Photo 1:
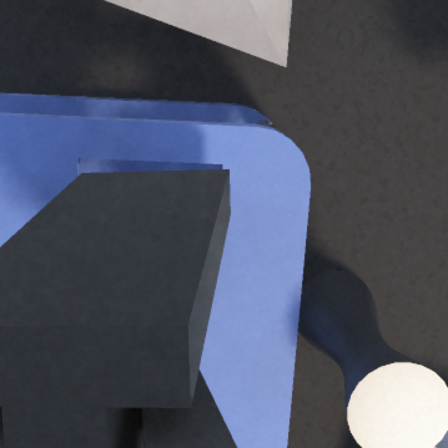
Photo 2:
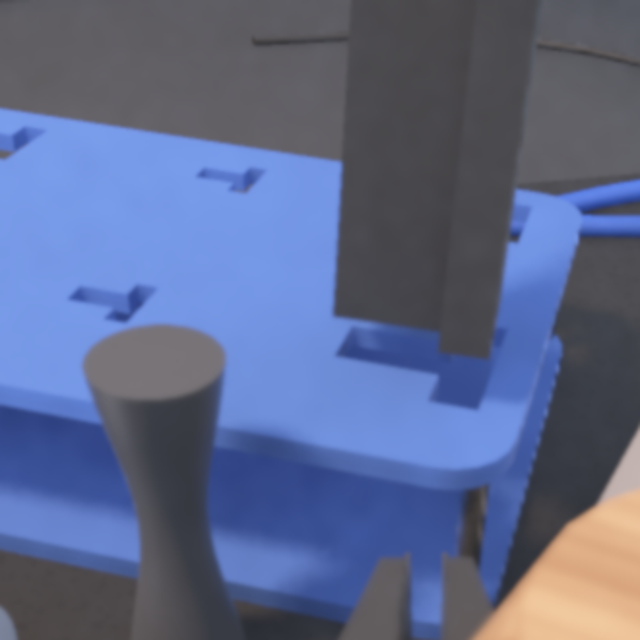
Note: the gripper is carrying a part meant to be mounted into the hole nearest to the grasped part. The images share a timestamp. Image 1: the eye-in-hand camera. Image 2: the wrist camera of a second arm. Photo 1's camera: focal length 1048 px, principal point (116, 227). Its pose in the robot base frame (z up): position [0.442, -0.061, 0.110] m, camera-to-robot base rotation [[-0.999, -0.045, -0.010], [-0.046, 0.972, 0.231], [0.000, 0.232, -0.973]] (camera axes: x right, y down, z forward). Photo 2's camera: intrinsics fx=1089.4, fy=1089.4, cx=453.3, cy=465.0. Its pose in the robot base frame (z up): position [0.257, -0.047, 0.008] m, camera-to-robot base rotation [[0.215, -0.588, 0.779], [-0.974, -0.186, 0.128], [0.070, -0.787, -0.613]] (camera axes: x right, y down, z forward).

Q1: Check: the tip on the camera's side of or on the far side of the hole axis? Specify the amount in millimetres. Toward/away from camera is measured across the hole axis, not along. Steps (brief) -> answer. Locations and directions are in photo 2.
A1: Photo 2: tip at (416, 317), hole at (417, 354)
Photo 1: tip at (157, 243), hole at (147, 231)
Let g be the gap along the axis, d the offset away from photo 2's camera, and s the offset to the right in photo 2
s ≈ -0.6 mm
In photo 2 it looks 6.9 mm out along the axis: 0.85 g + 0.53 d = 6.9
In photo 1 it looks 1.9 mm across the axis (right is positive): -1.0 d - 0.04 s = 1.9
Solving: g = 9.3 mm, d = -1.9 mm
Answer: 1.9 mm to the camera's side
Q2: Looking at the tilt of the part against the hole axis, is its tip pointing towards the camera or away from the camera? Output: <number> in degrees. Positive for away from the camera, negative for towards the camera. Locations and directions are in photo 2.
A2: -8
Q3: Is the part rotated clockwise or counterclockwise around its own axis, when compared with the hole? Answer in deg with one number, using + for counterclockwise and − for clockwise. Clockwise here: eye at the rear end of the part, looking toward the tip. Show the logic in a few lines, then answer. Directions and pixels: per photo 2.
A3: Across its tip, its midline runs from (338, 305) to (495, 328)
Matched to the hole, that would run from (340, 303) to (494, 331)
So it's rolled about 6° counterclockwise
Answer: 6
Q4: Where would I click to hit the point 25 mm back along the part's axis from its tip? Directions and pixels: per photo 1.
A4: (142, 274)
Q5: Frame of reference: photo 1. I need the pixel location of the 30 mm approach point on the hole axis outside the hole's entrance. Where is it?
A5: (151, 269)
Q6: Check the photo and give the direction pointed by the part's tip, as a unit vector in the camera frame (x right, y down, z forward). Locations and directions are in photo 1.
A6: [0.15, -0.21, 0.97]
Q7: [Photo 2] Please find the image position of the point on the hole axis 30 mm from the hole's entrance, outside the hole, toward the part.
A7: (426, 209)
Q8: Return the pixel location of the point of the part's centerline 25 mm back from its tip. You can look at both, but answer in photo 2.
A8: (429, 184)
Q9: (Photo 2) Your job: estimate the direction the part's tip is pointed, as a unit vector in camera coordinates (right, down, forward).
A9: [-0.11, 0.86, 0.49]
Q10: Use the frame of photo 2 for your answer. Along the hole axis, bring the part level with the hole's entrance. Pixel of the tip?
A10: (414, 359)
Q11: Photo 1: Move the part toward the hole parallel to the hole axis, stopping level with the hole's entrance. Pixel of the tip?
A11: (156, 232)
